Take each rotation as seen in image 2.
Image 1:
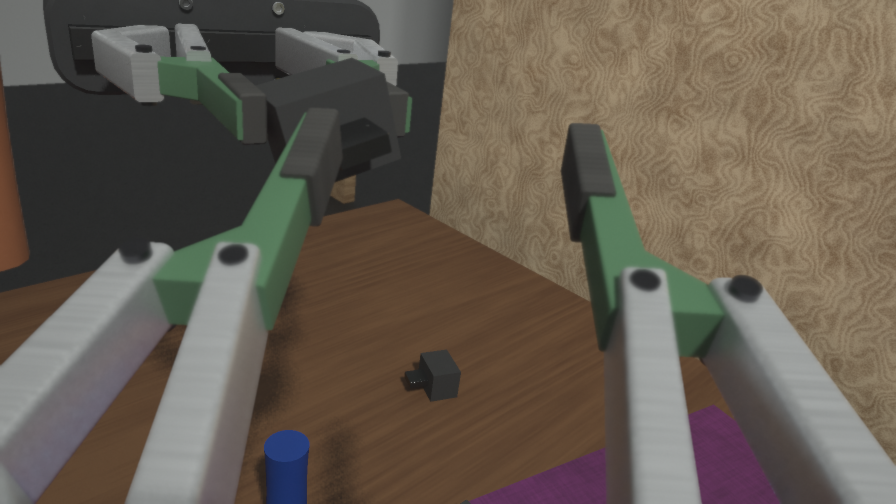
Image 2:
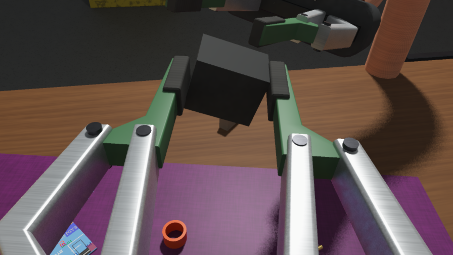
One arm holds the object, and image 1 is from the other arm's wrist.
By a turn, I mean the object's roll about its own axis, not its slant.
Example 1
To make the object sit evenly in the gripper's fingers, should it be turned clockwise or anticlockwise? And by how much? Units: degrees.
Anticlockwise, 16 degrees

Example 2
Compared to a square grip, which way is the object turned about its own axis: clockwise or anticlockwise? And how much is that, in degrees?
Clockwise, 16 degrees
